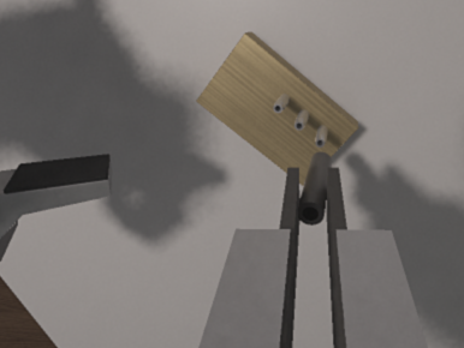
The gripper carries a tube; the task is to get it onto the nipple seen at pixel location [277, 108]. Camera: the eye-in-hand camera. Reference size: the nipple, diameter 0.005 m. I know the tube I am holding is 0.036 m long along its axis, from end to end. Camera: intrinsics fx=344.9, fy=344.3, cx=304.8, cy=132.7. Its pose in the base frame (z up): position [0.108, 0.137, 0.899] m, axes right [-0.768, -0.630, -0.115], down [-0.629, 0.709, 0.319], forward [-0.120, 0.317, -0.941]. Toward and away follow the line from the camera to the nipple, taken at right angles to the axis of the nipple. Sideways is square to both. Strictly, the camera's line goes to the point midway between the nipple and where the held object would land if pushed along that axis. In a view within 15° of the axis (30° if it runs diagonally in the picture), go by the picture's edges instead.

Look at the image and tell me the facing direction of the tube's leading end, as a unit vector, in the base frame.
[0.03, -0.08, -1.00]

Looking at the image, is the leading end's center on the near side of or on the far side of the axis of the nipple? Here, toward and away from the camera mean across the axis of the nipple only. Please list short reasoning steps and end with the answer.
Leading end at (321, 161), nipple at (277, 108)
Gap along the axis ≈ 3.0 mm
Pushed straight on, it lands at (321, 158)
Its miss has a component of 29.9 px to the far side
Scale that way ≈ 2.24 px/mm
Offset = 29.9 / 2.24 = 13.3 mm
Answer: Far side

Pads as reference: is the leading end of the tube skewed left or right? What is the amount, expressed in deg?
Right, 7 deg

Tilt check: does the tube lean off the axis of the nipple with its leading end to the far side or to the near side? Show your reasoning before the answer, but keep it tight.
If it were straight, the tube would be seen about 24° from end-on
It's seen about 28° from end-on
Its tail end leans 28 - 24 = 4° to the far side, so its leading end points to the near side
Answer: Near side

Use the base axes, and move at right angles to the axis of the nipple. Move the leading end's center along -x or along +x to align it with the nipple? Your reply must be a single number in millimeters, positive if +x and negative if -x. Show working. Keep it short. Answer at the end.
Move right ≈ -24.9 mm, along [-0.95, -0.32, 0.00]
Move to the far side ≈ -13.4 mm, along [-0.32, 0.95, 0.00]
x: -24.9 × -0.95 + -13.4 × -0.32 = 27.9 mm
Answer: 27.9

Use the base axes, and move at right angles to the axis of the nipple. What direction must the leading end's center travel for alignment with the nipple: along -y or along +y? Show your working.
Move right ≈ -24.9 mm, along [-0.95, -0.32, 0.00]
Move to the far side ≈ -13.4 mm, along [-0.32, 0.95, 0.00]
y: -24.9 × -0.32 + -13.4 × 0.95 = -4.8 mm
Answer: -y

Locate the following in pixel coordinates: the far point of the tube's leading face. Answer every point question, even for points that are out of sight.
(317, 169)

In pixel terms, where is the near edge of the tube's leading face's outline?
(325, 152)

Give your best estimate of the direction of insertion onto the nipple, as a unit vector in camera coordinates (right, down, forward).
[0.12, -0.32, 0.94]
